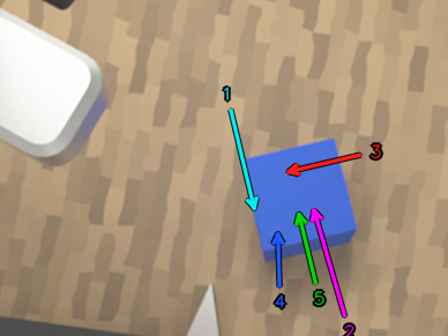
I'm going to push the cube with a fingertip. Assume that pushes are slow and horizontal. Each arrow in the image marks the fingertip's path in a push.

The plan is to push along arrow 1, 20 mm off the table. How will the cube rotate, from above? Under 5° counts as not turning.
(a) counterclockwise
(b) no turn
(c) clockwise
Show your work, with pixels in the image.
The push goes from (230, 110) to (254, 208).
In the image, it goes mostly down.
The center of mass is at (298, 203).
The push's line passes left of the center of mass.
Pushing down, left of the center of mass, turns it counterclockwise.
Answer: a
